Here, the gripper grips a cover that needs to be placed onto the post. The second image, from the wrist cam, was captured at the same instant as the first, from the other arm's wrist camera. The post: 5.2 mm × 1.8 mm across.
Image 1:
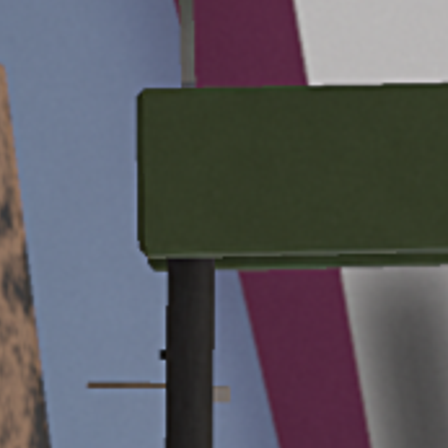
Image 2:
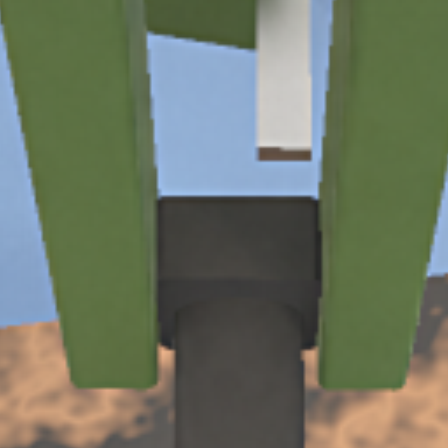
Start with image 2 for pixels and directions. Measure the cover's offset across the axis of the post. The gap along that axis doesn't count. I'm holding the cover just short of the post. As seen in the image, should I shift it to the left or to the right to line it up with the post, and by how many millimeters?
To the right, 4 mm
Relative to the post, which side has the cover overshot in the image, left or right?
Left
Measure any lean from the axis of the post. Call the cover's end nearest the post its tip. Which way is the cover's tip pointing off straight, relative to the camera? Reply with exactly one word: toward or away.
toward
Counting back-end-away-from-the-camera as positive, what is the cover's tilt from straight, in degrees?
2 degrees
